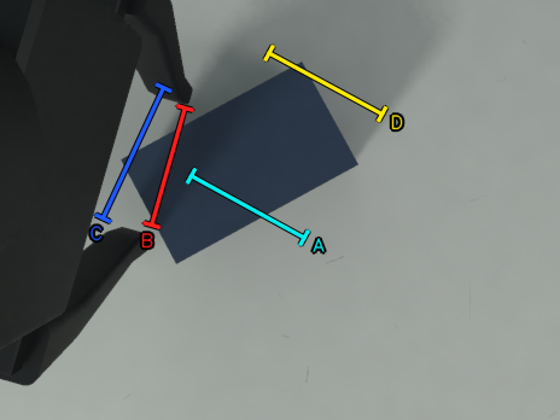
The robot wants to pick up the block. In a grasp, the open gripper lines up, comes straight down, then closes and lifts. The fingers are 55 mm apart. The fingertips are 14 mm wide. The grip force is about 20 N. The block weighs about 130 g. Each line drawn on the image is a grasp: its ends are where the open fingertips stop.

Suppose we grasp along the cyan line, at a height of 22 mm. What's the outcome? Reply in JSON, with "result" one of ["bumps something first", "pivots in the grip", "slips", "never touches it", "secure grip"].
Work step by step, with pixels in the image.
Open fingertips: (191, 175) and (304, 237)
Way in: a finger hits the block at (190, 164).
Answer: {"result": "bumps something first"}
